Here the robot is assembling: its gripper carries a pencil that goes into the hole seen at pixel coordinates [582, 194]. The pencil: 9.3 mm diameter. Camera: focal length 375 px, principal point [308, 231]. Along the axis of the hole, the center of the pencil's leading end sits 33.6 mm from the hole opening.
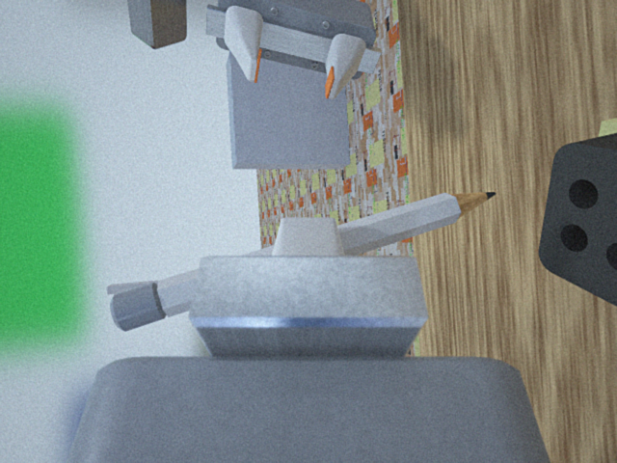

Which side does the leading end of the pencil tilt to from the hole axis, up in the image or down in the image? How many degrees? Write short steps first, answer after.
Leading end at [494, 193]
50 mm back along its center line: [343, 241]
If it were straight, that would be at [343, 231]
The difference has a component of 9.7 px down in the image
At about 3.7 px/mm, that's 9.7 / 3.7 = 2.6 mm
Its rear end leans asin(2.6 / 50) = 3° that way, so its leading end points up in the image
Final answer: up, 3°

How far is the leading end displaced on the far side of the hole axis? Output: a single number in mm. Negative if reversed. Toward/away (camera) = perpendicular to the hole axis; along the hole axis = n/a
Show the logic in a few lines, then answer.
Leading end at [494, 193], hole at [582, 194]
Gap along the axis ≈ 33.6 mm
Pushed straight in, it lands at [579, 172]
Its miss has a component of 3.0 px towards the camera
Scale that way ≈ 2.96 px/mm
Offset = 3.0 / 2.96 = 1.0 mm
Final answer: -1.0

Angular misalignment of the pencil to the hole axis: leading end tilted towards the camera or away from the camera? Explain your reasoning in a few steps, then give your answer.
Leading end at [494, 193]
50 mm back along its center line: [343, 241]
If it were straight, that would be at [343, 231]
The difference has a component of 2.1 px away from the camera
At about 1.24 px/mm, that's 2.1 / 1.24 = 1.7 mm
Its rear end leans asin(1.7 / 50) = 2° that way, so its leading end points towards the camera
Final answer: towards

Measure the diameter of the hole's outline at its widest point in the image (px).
31 px

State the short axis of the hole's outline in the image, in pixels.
28 px

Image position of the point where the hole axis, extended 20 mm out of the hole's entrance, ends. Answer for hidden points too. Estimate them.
[534, 207]

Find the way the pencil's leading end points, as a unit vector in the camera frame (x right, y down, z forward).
[0.93, -0.28, 0.22]

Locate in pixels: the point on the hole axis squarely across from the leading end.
[499, 217]
